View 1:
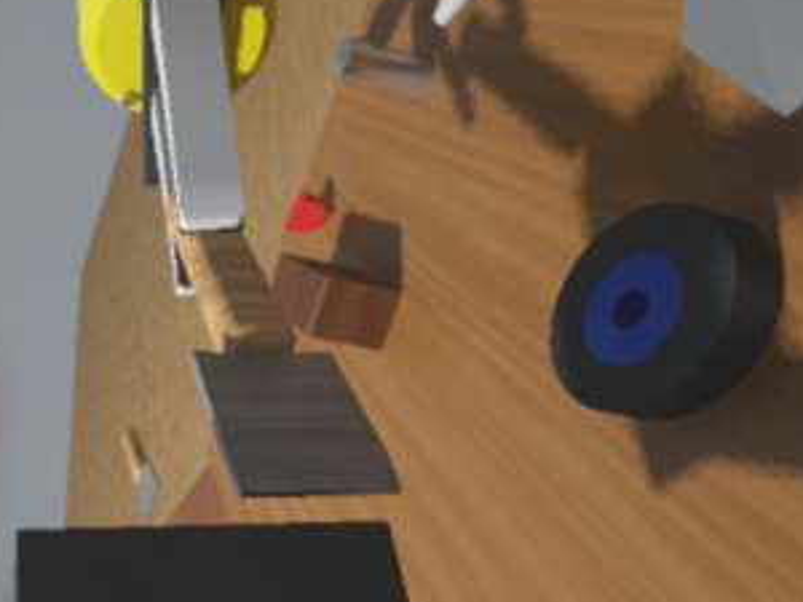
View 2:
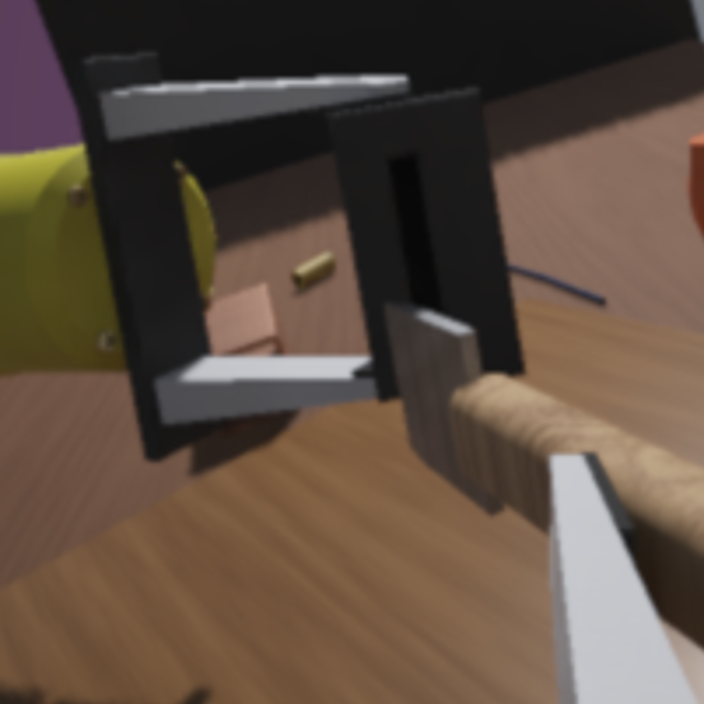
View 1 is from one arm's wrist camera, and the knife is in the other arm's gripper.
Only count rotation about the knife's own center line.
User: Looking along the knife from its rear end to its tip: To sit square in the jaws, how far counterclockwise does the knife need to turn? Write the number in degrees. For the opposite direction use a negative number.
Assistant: -10

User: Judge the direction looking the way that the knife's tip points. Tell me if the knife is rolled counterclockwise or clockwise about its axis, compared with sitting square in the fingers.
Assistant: Counterclockwise

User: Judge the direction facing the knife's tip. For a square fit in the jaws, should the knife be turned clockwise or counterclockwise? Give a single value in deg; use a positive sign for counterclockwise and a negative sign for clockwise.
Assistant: 10
